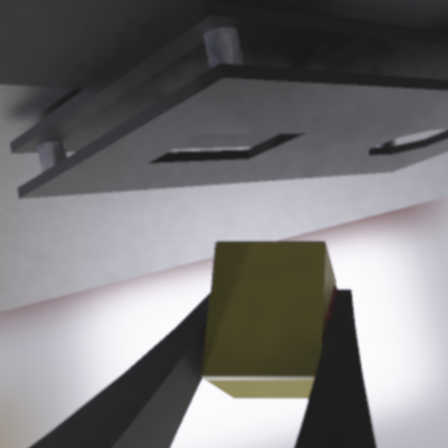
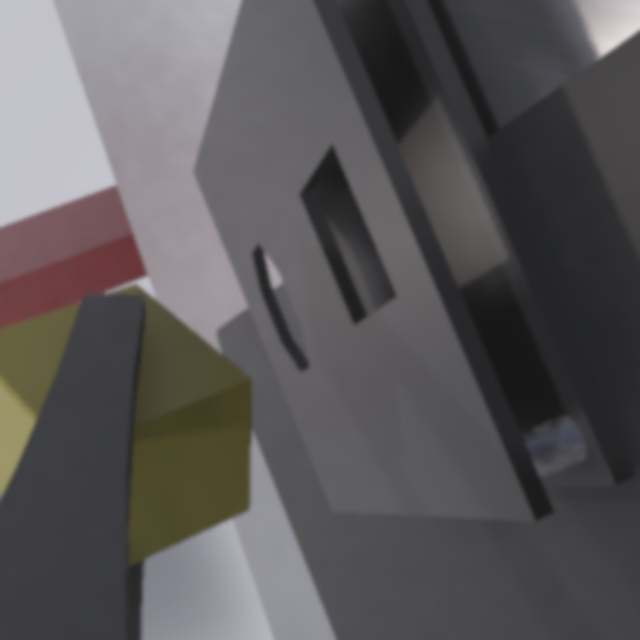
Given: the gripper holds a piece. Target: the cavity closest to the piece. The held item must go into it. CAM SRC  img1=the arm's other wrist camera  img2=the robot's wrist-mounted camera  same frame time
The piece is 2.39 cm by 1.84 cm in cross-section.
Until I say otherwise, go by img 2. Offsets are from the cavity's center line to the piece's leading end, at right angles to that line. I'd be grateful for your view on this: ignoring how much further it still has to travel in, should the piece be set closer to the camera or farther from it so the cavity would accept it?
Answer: farther
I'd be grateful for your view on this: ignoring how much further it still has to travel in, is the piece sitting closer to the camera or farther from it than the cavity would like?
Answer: closer
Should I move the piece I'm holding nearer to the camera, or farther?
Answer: I should move it farther.
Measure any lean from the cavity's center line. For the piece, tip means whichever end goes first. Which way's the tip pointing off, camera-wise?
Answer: Away from the camera.
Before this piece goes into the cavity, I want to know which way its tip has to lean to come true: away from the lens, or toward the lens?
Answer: Toward the lens
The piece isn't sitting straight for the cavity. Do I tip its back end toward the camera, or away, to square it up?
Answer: Away
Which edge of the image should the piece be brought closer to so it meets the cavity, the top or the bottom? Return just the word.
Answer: top
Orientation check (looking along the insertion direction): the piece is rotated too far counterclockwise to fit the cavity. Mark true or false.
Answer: False
